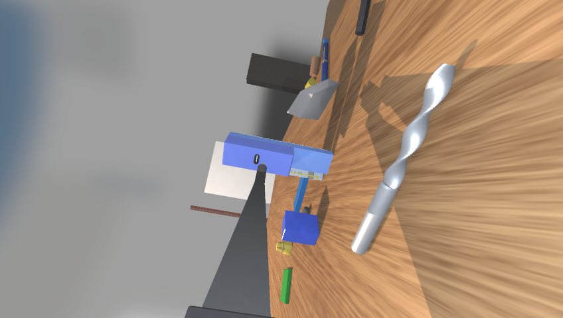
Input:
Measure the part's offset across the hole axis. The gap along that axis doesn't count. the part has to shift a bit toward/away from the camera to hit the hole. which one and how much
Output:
toward, 2 mm
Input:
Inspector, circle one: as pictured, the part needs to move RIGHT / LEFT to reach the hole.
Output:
Left
